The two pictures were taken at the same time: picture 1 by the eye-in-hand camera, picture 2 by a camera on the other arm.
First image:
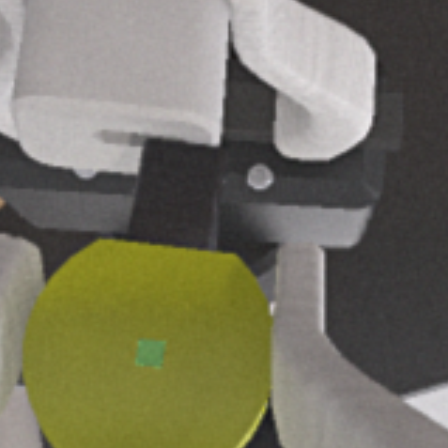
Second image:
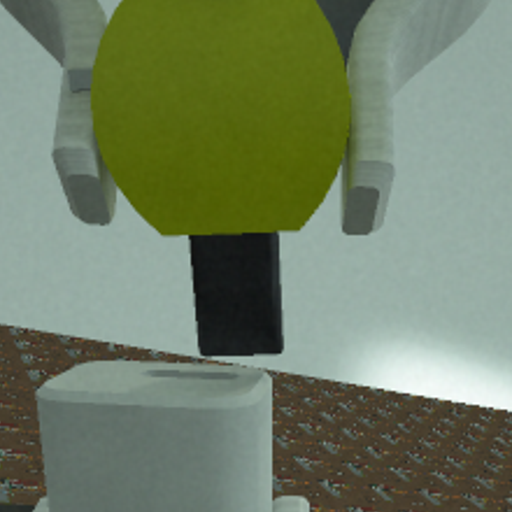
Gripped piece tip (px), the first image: [186, 145]
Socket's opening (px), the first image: [141, 140]
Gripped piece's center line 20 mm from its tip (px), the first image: [163, 297]
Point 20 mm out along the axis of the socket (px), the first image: [126, 287]
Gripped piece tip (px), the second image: [241, 354]
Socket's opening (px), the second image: [189, 374]
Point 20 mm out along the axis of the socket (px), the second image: [183, 201]
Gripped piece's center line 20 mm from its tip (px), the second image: [230, 183]
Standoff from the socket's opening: 2.0 mm
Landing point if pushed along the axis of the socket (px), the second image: [241, 370]
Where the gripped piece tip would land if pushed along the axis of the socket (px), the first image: [187, 131]
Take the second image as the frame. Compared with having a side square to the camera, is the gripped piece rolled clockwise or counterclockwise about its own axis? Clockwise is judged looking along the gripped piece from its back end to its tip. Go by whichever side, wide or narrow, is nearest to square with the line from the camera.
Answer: Clockwise
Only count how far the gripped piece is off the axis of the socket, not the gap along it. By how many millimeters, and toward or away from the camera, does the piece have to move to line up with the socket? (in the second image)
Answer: 2.6 mm toward the camera.
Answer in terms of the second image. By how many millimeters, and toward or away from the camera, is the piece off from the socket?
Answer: 2.6 mm away from the camera.
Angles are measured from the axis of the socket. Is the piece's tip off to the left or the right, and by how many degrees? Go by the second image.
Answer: The right, 3.3°
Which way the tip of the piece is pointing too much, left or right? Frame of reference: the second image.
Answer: It points too much to the right.
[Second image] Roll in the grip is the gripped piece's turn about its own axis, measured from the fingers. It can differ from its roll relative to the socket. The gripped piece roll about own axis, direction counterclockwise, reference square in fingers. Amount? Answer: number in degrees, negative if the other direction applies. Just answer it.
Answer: -5.0
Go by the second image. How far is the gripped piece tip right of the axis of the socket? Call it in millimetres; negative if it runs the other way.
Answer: +6.5
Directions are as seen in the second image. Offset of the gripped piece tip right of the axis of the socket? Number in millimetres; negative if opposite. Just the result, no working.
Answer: +6.5
